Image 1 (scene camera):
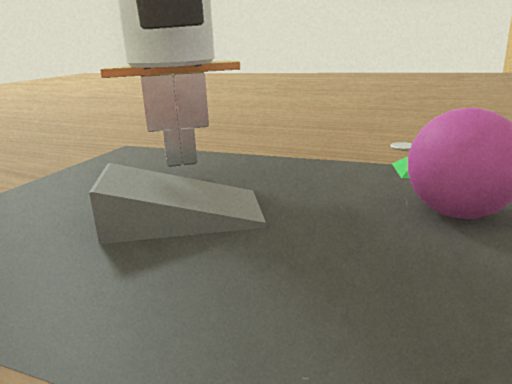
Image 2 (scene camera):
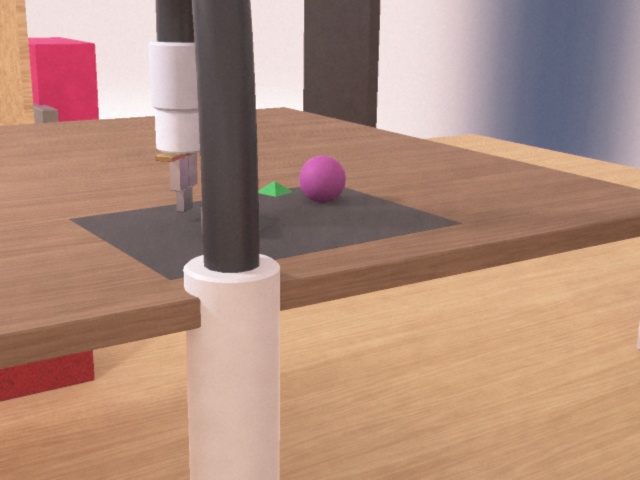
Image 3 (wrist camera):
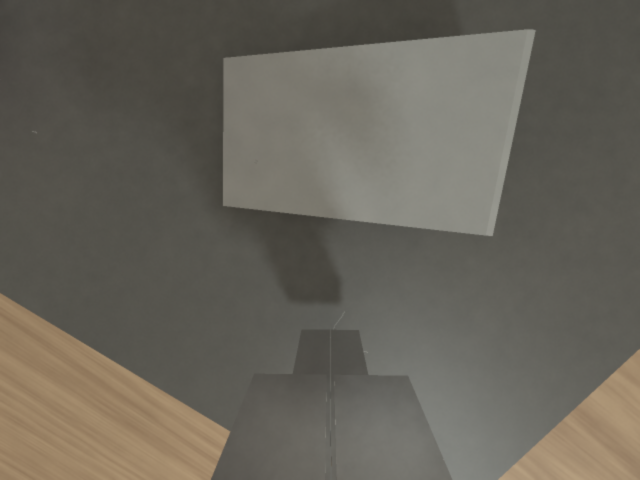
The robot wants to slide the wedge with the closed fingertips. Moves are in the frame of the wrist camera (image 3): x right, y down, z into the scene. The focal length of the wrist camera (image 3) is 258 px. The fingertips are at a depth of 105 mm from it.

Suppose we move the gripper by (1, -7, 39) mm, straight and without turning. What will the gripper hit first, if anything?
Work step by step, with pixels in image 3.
Path of the gripper's tip: (330, 338) to (329, 298)
Height above the table: 11 mm to -28 mm
After 12 mm, a finger hits the table at (333, 317).
Answer: The table

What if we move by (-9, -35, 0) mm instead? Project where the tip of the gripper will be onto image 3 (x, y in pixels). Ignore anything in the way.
(307, 251)

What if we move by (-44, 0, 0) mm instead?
(222, 338)
